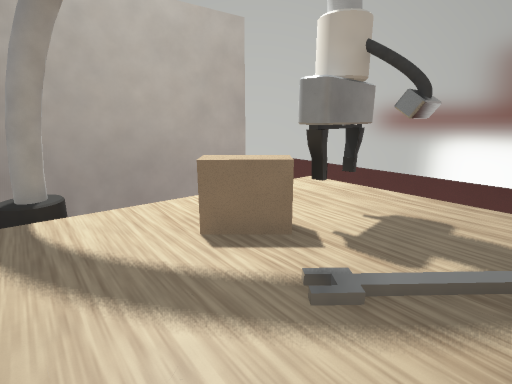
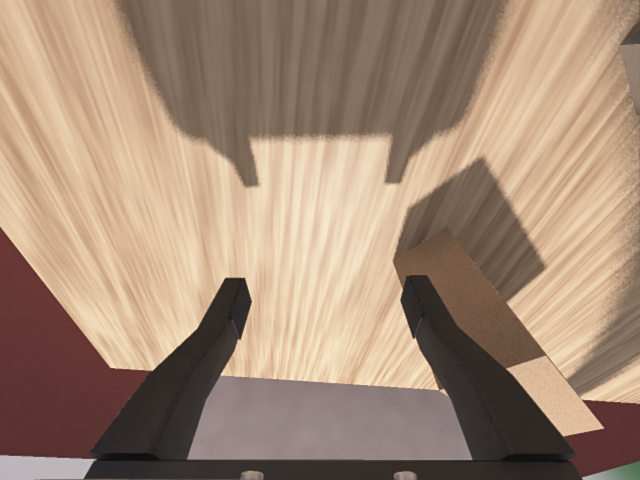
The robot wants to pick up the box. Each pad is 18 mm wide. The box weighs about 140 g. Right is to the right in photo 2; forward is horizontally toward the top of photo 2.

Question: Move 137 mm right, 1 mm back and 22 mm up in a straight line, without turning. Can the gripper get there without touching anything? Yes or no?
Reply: No
